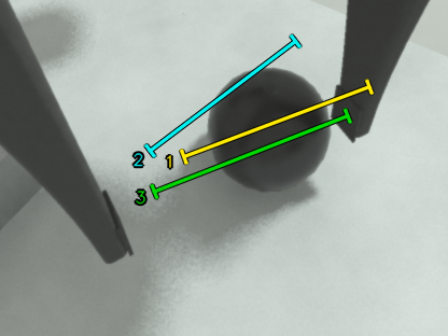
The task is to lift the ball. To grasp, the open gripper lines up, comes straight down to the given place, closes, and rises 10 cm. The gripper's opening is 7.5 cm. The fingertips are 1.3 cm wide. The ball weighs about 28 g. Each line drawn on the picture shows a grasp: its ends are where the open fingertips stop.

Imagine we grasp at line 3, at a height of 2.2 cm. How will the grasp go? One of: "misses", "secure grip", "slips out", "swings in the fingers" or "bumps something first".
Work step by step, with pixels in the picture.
Open fingertips: (154, 191) and (347, 115)
Way in: clear.
The fingers overlap it by 2.3 cm from their tips.
Width at the pads: 4.4 cm
Once gripped, the pads press on it head-on.
Weight: about 28 g
Center of mass: (268, 128), 0.7 cm horizontally from the middle of where it's gripped
The pads can hold that.
Answer: secure grip
